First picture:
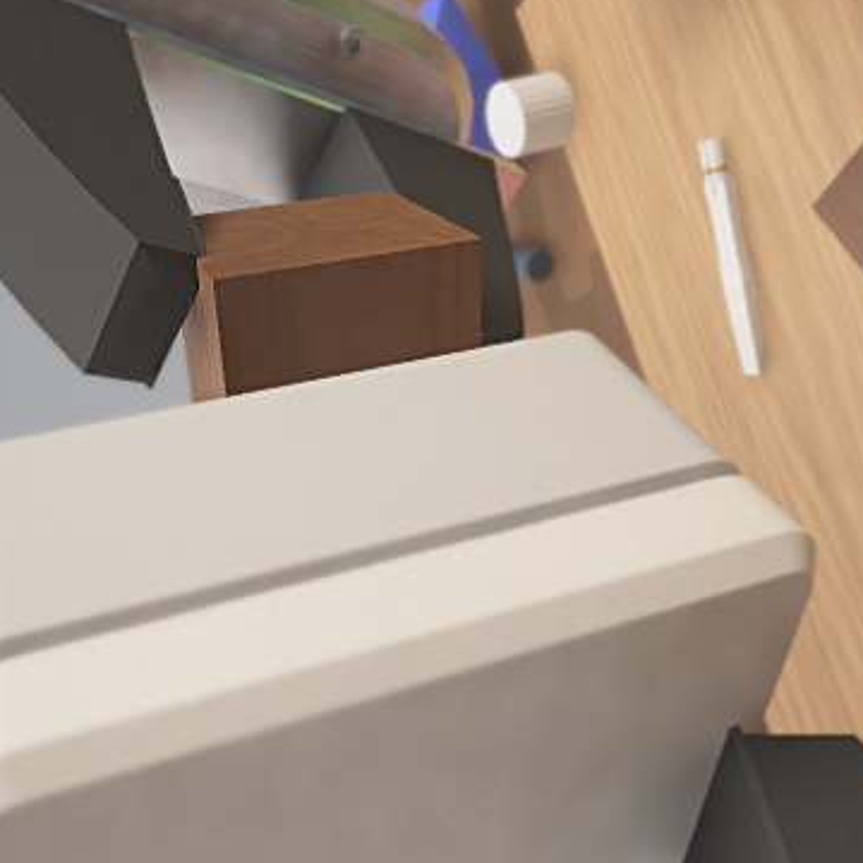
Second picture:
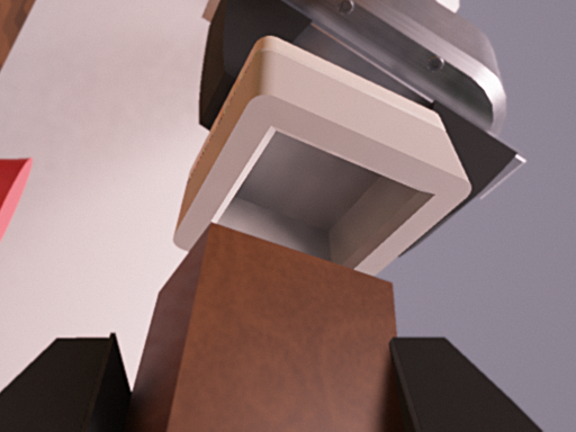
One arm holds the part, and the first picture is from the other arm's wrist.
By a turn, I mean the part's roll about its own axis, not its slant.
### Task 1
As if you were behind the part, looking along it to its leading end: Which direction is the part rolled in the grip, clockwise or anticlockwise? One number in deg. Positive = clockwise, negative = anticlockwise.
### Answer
24
